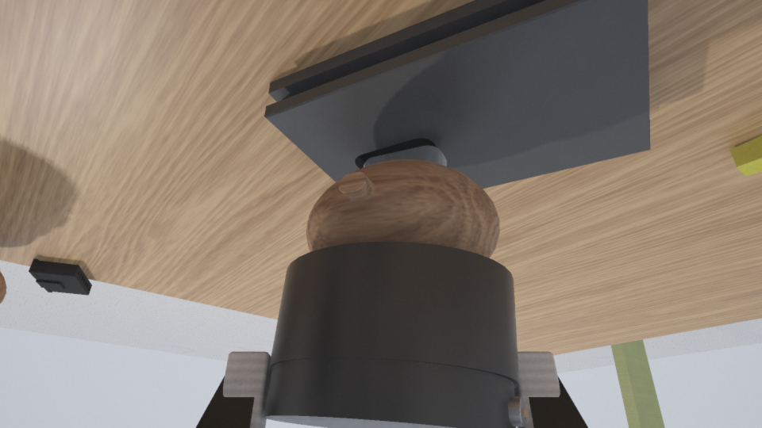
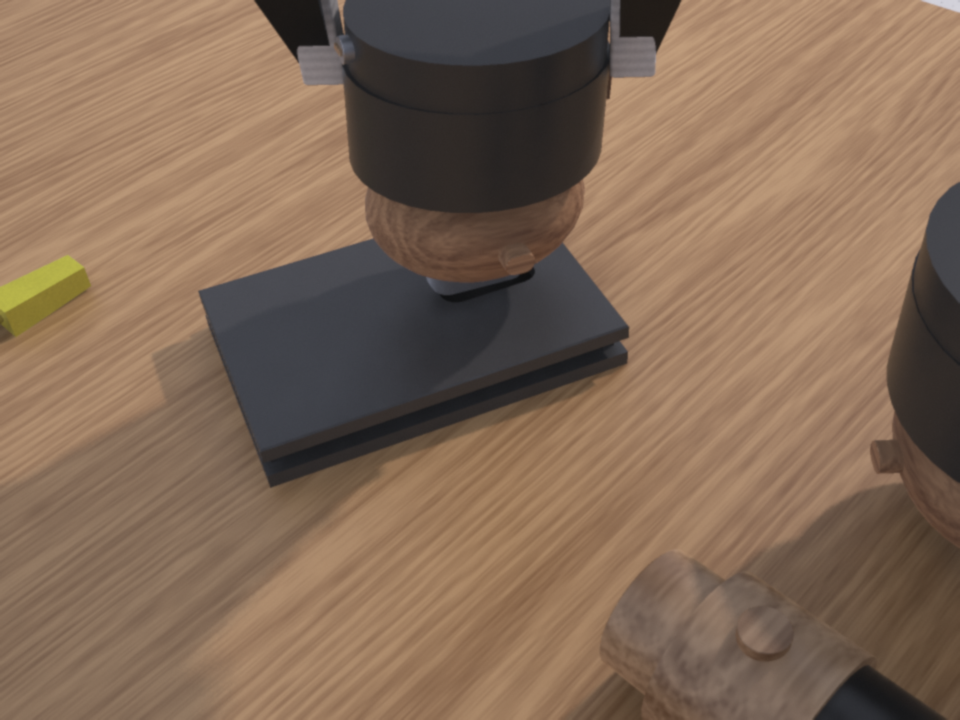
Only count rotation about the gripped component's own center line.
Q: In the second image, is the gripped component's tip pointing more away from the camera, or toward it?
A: away
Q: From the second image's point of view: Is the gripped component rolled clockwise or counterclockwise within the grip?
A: counterclockwise
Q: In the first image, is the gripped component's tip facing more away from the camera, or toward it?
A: away
